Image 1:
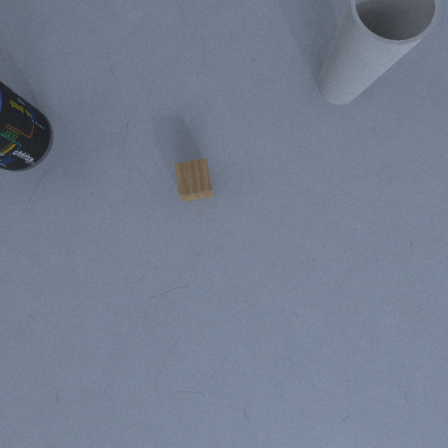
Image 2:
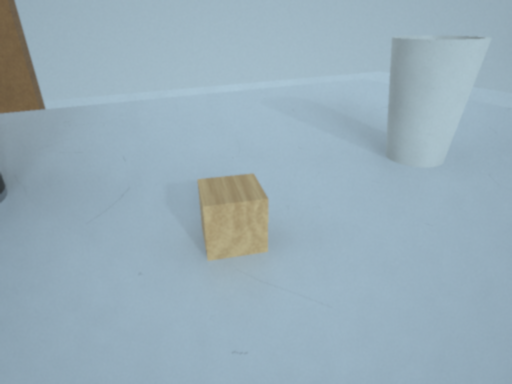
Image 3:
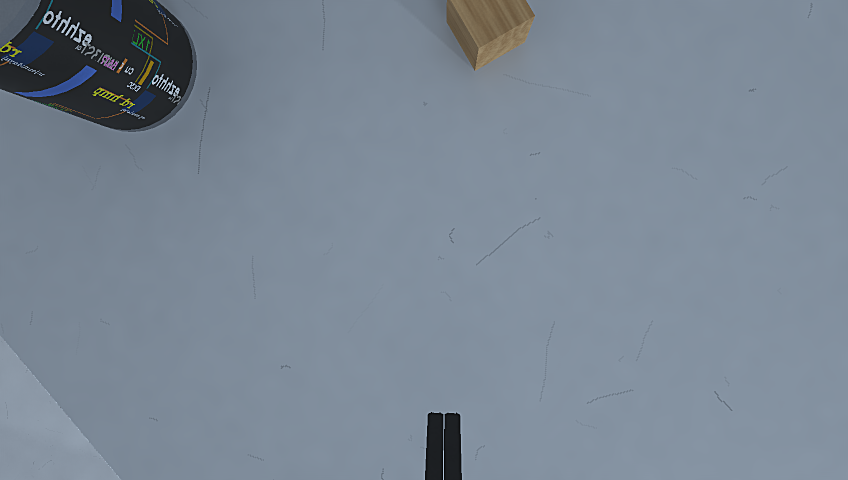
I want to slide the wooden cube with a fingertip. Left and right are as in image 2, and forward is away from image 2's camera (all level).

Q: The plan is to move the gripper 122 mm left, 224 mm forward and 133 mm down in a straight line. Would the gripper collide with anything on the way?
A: Yes
